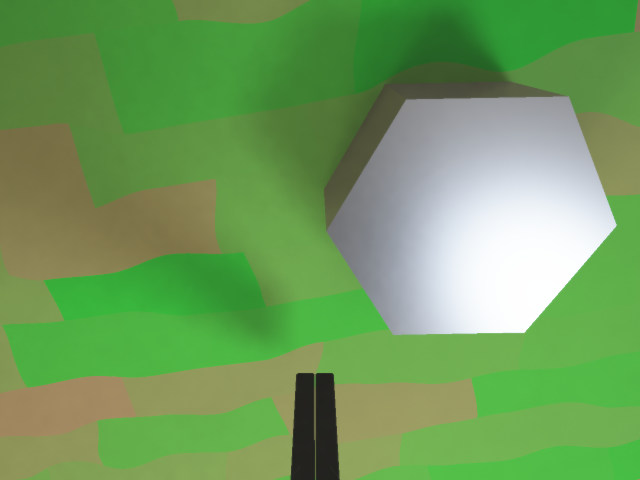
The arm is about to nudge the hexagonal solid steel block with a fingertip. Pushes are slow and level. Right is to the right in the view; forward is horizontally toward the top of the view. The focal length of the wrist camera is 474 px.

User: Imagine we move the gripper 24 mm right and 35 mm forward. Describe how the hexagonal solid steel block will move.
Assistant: It slides along with almost no turn.

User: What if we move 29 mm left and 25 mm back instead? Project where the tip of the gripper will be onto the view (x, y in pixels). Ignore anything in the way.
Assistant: (225, 462)
